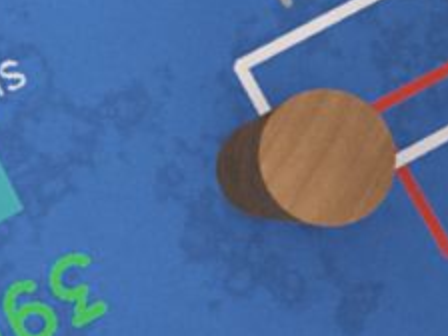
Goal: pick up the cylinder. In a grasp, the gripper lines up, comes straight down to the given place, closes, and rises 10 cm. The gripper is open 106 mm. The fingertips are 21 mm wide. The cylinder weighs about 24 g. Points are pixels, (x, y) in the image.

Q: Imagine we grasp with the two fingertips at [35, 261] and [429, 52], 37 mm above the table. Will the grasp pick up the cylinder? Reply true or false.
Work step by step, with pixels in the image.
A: Way in: clear.
The fingers overlap it by 34 mm from their tips.
Width at the pads: 26 mm
Once gripped, the pads press on it head-on.
Weight: about 24 g
Center of mass: [290, 164], 7 mm horizontally from the middle of where it's gripped
The pads can hold that.
Answer: true
